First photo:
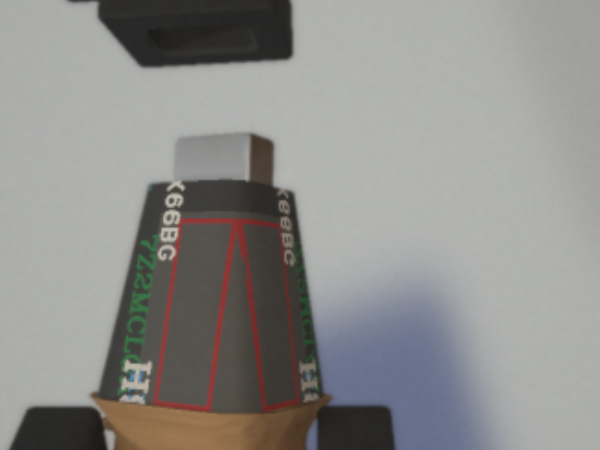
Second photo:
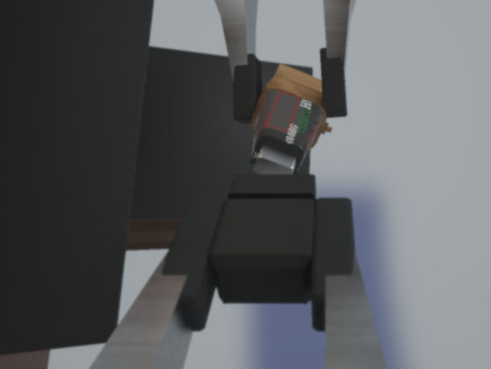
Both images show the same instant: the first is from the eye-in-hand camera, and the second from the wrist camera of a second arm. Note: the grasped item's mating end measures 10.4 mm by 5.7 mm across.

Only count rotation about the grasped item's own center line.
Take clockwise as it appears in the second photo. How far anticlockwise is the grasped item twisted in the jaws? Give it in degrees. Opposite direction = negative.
-27
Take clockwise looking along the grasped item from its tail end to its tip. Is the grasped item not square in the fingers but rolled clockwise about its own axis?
no
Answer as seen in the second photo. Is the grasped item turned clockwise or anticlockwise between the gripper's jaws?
clockwise
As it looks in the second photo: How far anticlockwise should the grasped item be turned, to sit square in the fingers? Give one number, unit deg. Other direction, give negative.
27
